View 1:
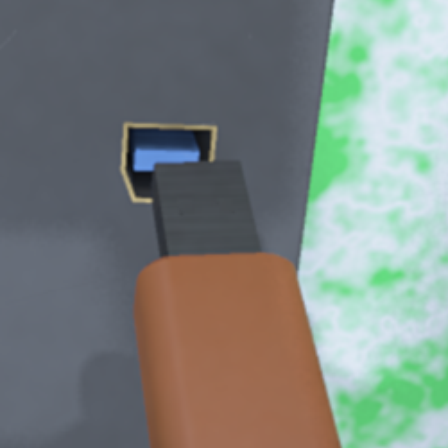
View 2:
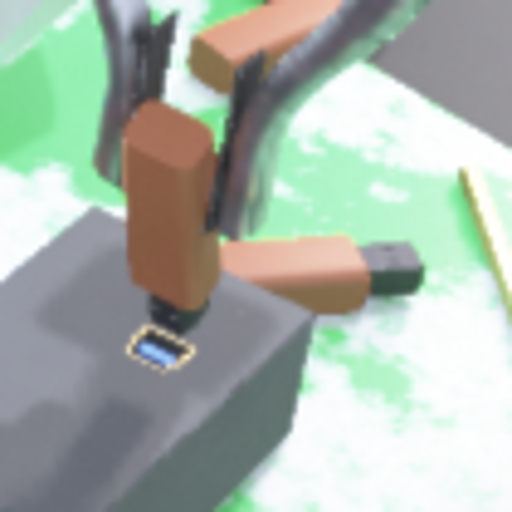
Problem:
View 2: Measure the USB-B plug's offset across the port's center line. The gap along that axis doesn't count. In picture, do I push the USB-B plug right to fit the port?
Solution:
No

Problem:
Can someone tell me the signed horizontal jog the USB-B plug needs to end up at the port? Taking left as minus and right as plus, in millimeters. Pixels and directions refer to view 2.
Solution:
-1.9 mm

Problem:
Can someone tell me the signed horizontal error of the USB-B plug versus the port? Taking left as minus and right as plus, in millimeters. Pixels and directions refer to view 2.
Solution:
+1.9 mm

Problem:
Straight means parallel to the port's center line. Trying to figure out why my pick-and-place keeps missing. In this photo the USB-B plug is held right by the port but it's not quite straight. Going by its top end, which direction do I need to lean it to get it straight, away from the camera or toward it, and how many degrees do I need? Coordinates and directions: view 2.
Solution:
Away from the camera, 23°

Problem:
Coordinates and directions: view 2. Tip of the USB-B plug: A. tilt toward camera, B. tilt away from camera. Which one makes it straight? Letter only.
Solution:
A

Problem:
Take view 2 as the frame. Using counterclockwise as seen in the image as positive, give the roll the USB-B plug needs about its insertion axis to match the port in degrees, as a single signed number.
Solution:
-2

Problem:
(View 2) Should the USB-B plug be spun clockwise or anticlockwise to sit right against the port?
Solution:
clockwise

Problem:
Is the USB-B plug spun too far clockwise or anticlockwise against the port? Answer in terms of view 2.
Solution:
anticlockwise

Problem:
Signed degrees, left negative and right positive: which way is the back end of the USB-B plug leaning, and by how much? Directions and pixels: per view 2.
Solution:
-6°
